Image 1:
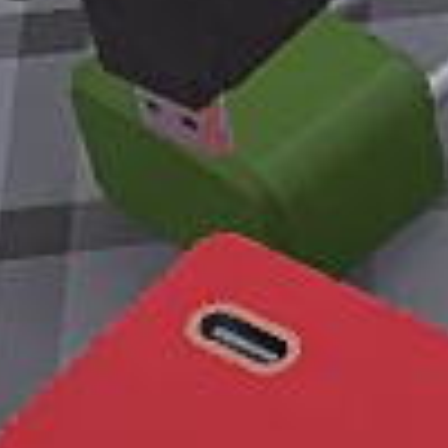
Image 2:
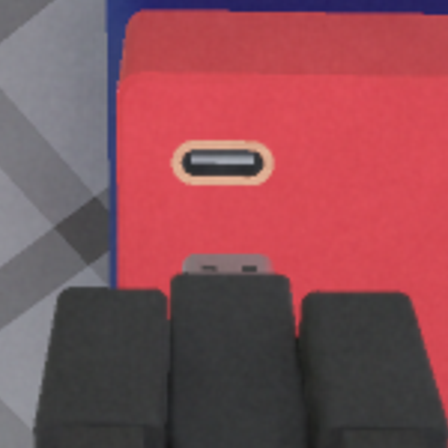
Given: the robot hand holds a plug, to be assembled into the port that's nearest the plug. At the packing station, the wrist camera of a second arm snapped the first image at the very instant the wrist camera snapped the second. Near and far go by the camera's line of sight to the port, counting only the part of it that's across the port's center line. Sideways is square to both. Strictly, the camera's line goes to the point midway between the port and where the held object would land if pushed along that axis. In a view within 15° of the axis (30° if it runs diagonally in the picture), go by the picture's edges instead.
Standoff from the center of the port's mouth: 26 mm
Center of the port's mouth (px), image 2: (222,163)
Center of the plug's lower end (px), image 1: (189,133)
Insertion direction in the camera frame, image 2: [0.00, -0.47, 0.88]
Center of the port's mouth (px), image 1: (243,338)
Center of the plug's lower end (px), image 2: (228,265)
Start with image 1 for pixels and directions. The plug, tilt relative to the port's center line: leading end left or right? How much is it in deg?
0 degrees
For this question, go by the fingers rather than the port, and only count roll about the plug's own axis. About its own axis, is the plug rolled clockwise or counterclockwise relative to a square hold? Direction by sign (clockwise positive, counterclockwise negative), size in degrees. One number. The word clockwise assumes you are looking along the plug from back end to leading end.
0
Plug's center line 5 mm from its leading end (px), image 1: (178,89)
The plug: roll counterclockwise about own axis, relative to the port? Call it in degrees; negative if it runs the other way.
0
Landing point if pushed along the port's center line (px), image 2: (222,163)
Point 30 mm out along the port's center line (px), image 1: (179,94)
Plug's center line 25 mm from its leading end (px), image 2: (235,406)
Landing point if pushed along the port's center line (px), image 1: (243,338)
